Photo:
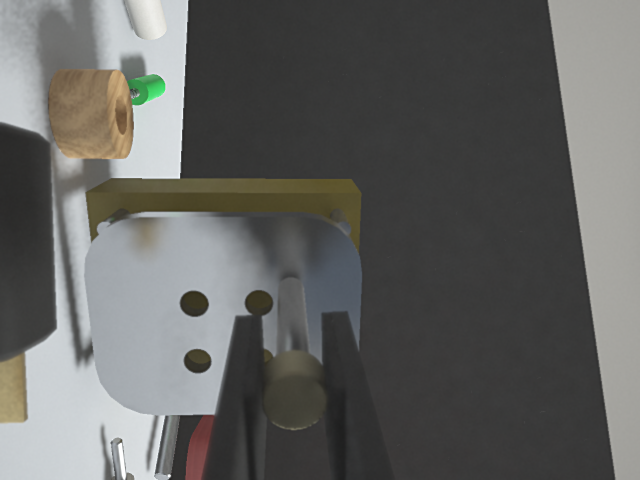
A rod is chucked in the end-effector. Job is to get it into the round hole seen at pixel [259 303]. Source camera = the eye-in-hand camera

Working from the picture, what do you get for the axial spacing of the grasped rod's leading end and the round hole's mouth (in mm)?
2.3 mm

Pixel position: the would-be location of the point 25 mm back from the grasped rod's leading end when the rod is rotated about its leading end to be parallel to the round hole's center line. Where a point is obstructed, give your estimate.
[292, 325]

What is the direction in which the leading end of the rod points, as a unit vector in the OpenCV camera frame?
[-0.06, -0.30, 0.95]

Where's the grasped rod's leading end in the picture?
[290, 288]

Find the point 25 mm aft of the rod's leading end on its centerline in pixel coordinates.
[292, 325]

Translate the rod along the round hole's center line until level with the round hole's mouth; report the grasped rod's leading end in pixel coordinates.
[290, 285]

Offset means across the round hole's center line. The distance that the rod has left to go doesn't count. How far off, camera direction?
6.0 mm too close to the camera.

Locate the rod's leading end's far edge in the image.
[290, 298]
